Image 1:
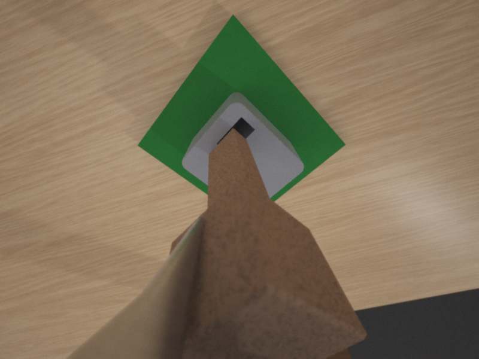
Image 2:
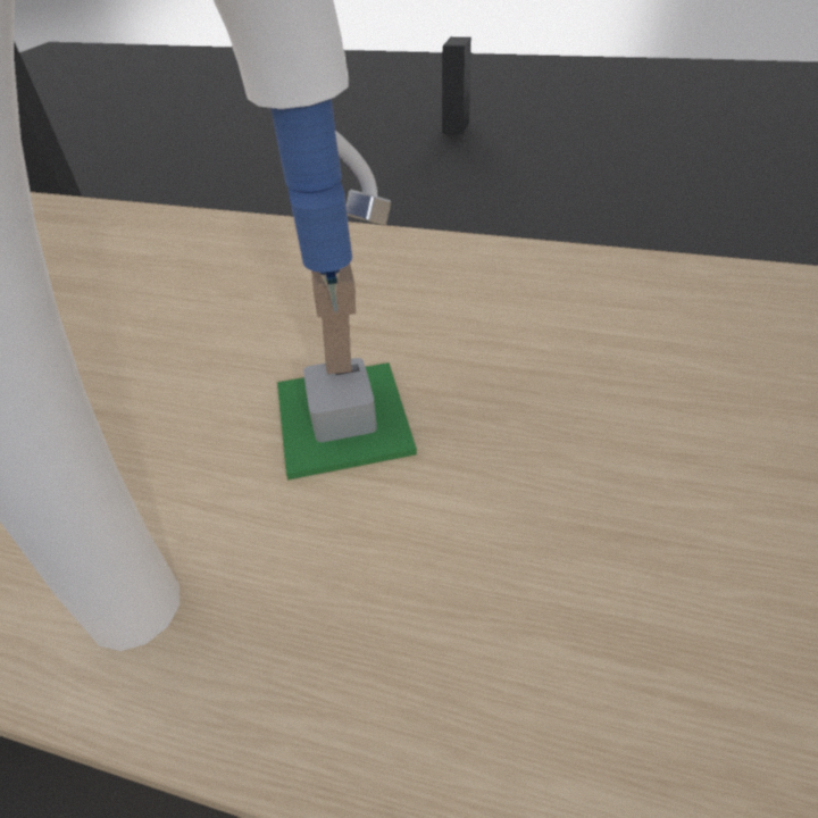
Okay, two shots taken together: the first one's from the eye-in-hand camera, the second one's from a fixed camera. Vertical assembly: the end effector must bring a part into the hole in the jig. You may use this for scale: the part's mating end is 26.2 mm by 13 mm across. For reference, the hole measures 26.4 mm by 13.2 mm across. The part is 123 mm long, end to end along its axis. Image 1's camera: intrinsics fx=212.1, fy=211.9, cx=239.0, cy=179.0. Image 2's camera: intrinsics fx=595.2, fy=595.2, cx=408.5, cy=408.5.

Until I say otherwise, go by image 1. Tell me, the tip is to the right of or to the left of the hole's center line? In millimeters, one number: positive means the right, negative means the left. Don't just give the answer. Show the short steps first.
Tip at x=227, y=147, hole at x=235, y=136
Gap along the axis ≈ 3.1 mm
Pushed straight in, it lands at x=227, y=145
Its miss has a component of 7.4 px to the left
Scale that way ≈ 1.38 px/mm
Offset = 7.4 / 1.38 = 5.4 mm
=> -5.4

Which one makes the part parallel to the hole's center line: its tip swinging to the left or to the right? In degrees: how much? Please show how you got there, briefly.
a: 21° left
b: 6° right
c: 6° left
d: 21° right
Tip at x=227, y=147
50 mm back along its center line: x=233, y=183
If it were straight, that would be at x=224, y=183
The difference has a component of 9.7 px to the right
At about 1.92 px/mm, that's 9.7 / 1.92 = 5.1 mm
Its tail end leans asin(5.1 / 50) = 6° that way, so its tip points to the left
=> b

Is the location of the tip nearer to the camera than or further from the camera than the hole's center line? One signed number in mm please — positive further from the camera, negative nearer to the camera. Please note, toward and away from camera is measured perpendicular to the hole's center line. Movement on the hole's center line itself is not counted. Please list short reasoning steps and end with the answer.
Image 1: tip at x=227, y=147, hole at x=235, y=136
Image 2: tip at x=338, y=368, hole at x=347, y=369
Let g be the gap along the axis, d the offset away from image 1's camera, and s the offset to the right in image 1
s ≈ -5.4 mm
In image 1 it looks 7.4 mm out along the axis: 0.34 g + 0.94 d + 0.05 s = 7.4
In image 2 it looks 1.9 mm out along the axis: 0.77 g - 0.43 d - 0.47 s = 1.9
Solving: g = 3.1 mm, d = 7.0 mm
=> +7.0

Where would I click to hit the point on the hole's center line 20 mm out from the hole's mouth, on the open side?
x=235, y=147

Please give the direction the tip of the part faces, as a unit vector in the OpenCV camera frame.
[-0.11, -0.51, 0.85]

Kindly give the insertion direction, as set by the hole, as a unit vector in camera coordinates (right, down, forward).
[-0.01, -0.51, 0.86]

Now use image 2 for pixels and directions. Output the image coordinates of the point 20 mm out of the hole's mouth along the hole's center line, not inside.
x=344, y=355

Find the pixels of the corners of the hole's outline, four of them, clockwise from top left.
x=334, y=367, x=358, y=363, x=360, y=371, x=335, y=375

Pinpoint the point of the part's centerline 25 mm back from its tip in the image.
x=337, y=351

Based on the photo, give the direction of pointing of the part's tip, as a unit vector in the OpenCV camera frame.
[-0.04, 0.68, 0.74]

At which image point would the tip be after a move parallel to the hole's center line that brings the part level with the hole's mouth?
x=338, y=371

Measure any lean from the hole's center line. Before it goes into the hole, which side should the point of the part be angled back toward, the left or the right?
It should be angled back toward the right.
